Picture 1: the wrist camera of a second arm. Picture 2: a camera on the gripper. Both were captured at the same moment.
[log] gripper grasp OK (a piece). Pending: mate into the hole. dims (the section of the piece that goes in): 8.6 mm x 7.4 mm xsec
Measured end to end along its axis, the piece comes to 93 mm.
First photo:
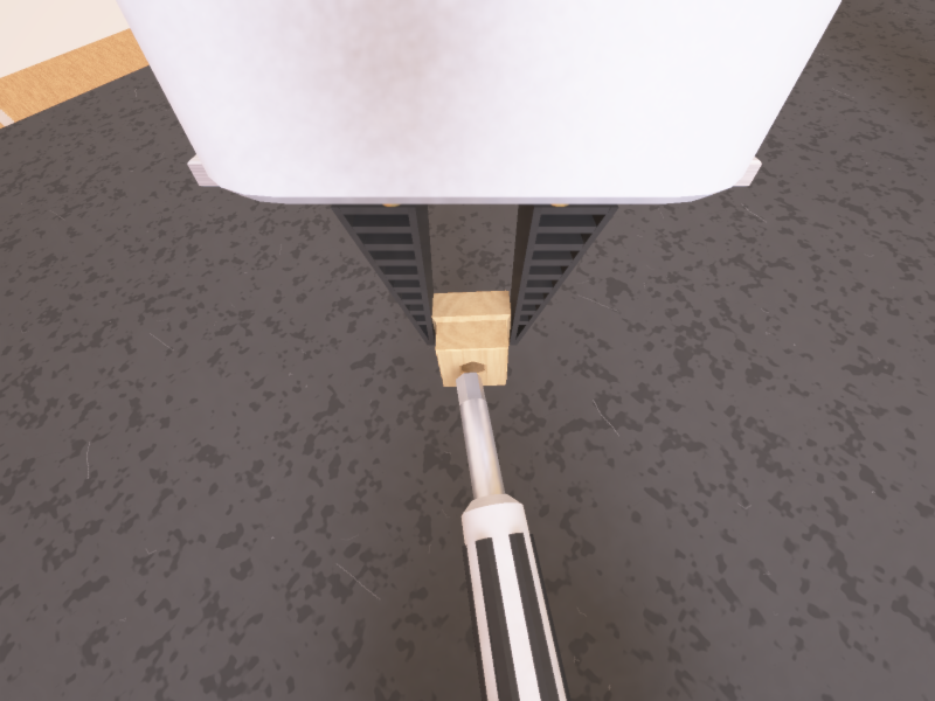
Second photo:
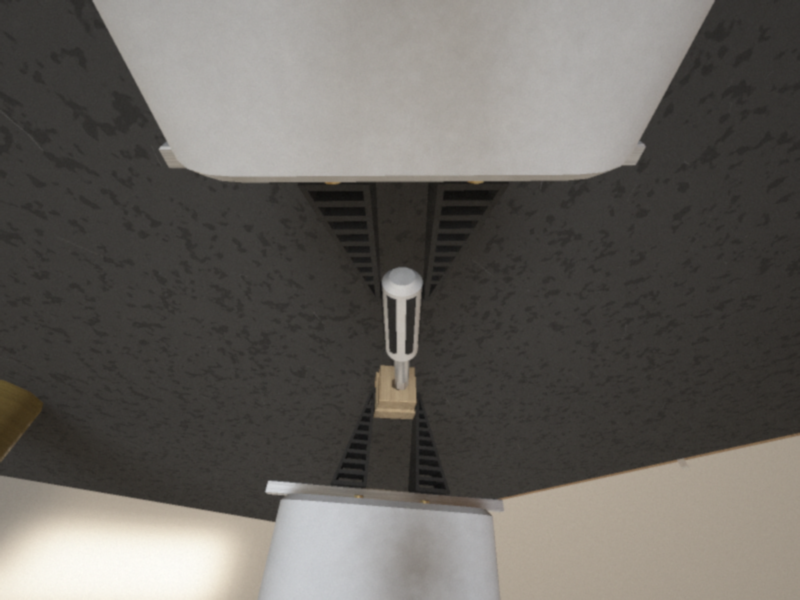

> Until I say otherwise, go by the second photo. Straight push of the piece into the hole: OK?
Not yet. Tilt the piece's rear end 8° right and 3° farther from the camera, pivoting on its leading end. Roll it 19° clockwise, as seen from its rear end. Shift the piece 2.5 mm left and 2.9 mm farther from the camera. Then push it straight in.

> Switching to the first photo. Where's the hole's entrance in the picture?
[473, 369]

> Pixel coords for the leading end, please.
[468, 377]

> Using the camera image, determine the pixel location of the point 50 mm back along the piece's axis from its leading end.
[498, 548]

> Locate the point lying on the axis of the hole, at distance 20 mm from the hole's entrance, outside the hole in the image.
[474, 424]

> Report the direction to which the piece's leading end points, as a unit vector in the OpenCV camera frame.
[-0.15, -0.82, 0.56]

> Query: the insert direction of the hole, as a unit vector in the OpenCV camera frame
[-0.01, -0.83, 0.55]

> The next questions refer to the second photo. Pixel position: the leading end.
[401, 384]

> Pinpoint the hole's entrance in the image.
[397, 383]

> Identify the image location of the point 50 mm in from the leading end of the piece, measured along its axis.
[401, 338]

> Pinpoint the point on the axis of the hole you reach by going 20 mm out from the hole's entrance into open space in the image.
[402, 367]

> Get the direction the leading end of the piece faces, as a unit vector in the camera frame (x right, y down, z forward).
[0.00, 0.66, 0.75]

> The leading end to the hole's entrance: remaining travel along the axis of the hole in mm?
5.0 mm

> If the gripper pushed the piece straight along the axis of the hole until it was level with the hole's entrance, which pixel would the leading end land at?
[400, 388]

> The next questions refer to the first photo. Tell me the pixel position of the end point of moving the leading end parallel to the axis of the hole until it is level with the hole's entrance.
[468, 364]

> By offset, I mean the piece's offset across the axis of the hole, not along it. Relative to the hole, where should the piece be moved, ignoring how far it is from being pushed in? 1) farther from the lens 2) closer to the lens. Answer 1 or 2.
1

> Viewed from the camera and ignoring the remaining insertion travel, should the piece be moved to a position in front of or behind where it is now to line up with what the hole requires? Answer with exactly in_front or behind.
behind
